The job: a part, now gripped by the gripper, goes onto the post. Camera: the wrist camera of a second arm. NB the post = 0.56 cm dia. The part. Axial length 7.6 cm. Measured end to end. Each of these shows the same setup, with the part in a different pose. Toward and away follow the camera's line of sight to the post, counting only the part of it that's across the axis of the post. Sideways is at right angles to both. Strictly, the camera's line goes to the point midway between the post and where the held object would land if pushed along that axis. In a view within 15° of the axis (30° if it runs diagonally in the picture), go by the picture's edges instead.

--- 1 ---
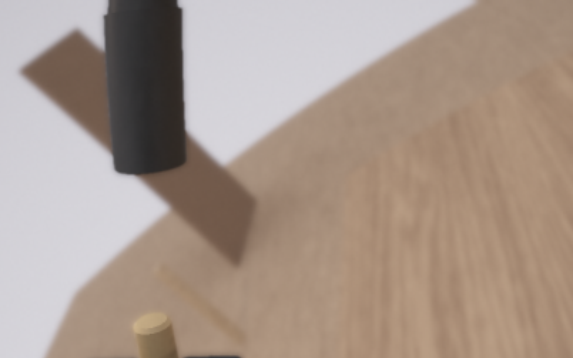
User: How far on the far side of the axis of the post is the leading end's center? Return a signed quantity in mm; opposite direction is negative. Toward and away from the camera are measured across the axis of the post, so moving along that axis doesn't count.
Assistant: 9.7
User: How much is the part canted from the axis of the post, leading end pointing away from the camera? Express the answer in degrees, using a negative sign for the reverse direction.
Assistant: -1
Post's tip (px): (151, 320)
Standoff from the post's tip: 19.0 mm

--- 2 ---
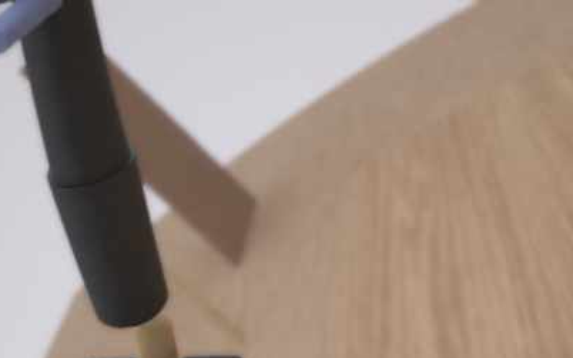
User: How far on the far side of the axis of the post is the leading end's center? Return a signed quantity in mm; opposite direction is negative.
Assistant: -0.4
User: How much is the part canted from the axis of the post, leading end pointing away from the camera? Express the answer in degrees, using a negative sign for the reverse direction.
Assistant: 15
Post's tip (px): (151, 320)
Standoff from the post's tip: 3.6 mm

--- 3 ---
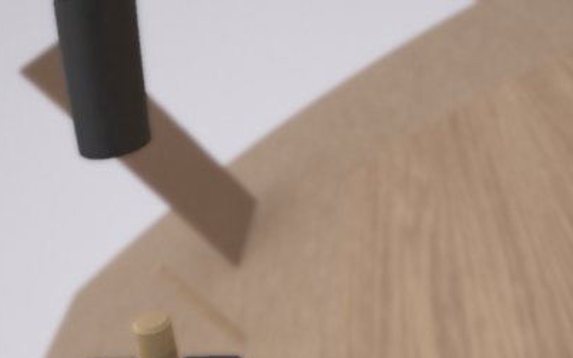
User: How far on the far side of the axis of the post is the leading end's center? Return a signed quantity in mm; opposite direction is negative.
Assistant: 10.6
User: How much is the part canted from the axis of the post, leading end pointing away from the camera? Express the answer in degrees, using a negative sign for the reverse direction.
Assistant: 9
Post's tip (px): (151, 320)
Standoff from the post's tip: 22.7 mm

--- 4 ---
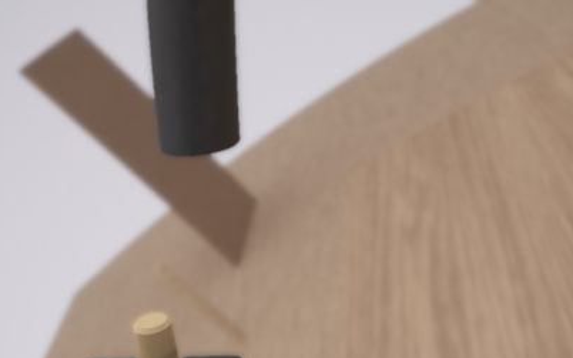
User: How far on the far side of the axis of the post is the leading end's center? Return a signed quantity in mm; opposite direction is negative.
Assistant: 2.7
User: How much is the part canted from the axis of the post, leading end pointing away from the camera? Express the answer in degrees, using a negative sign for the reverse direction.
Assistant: 3
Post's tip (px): (151, 320)
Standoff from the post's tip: 22.3 mm

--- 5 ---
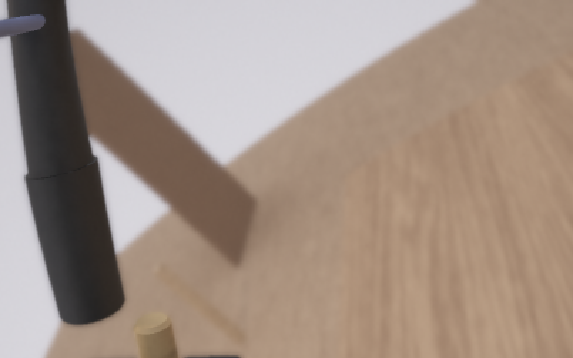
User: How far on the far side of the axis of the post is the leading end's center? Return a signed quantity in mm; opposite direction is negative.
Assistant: 8.2
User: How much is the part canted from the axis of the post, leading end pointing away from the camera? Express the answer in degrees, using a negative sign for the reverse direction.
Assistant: 0
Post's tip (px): (151, 320)
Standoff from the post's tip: 0.1 mm

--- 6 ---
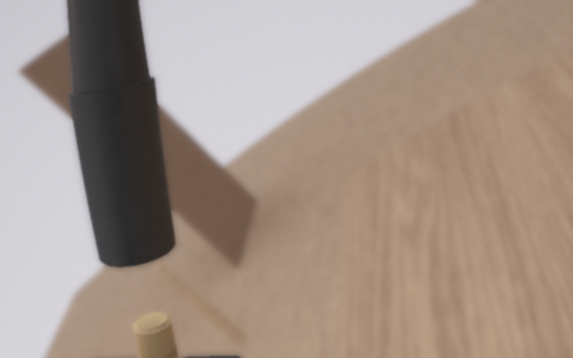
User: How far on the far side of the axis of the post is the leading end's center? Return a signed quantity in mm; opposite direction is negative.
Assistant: 0.0
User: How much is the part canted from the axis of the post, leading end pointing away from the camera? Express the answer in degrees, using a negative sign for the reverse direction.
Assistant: 0
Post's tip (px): (151, 320)
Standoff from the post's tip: 10.4 mm

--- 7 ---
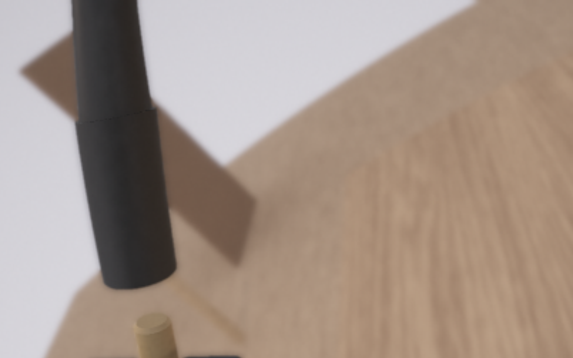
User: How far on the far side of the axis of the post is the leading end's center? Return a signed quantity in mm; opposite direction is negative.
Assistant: 1.3
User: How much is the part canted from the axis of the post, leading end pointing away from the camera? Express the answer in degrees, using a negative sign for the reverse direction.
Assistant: -3
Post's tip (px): (151, 320)
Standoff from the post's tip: 6.4 mm

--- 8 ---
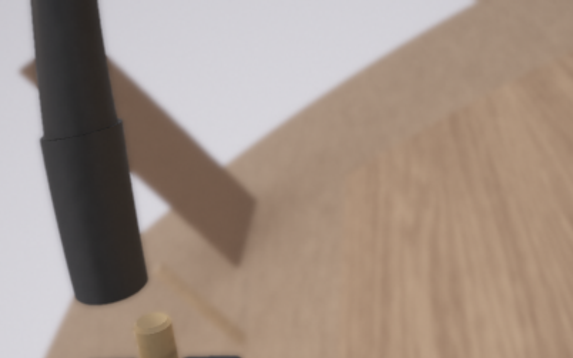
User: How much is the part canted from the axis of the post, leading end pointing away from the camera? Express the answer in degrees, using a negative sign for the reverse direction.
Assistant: 0
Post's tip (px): (151, 320)
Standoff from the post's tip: 5.7 mm
